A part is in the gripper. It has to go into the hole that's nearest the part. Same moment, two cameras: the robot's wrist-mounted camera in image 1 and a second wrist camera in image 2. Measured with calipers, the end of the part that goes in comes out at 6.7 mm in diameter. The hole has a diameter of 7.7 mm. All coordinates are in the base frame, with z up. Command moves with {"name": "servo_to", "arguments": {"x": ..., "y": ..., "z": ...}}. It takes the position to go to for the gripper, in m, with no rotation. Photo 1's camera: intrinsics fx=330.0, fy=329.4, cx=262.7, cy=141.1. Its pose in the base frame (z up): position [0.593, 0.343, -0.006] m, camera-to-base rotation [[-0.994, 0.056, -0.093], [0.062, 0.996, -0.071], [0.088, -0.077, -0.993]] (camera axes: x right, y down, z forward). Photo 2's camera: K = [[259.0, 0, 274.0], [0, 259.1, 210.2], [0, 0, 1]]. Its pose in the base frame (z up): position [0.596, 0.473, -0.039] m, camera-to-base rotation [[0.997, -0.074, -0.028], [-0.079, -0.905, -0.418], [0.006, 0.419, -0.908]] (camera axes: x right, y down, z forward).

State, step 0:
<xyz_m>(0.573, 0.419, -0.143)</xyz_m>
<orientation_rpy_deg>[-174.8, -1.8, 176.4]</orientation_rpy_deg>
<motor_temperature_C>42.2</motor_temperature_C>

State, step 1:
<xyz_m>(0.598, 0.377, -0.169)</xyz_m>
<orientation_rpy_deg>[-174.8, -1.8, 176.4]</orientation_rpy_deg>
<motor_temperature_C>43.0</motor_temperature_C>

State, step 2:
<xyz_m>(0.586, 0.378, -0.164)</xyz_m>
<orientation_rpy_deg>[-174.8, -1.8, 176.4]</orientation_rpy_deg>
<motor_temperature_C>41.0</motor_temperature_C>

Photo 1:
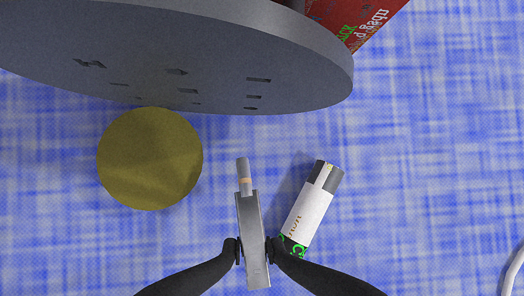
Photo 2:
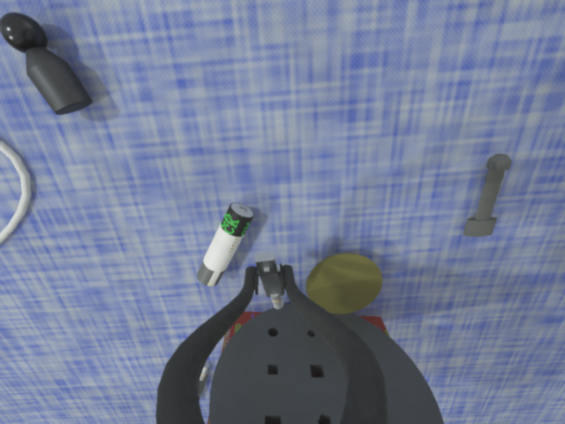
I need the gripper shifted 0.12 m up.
{"name": "servo_to", "arguments": {"x": 0.586, "y": 0.378, "z": -0.044}}
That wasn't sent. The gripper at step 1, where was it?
(0.598, 0.377, -0.169)
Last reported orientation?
[-174.8, -1.8, 176.4]
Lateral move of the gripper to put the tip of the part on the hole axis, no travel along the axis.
{"name": "servo_to", "arguments": {"x": 0.584, "y": 0.378, "z": -0.164}}
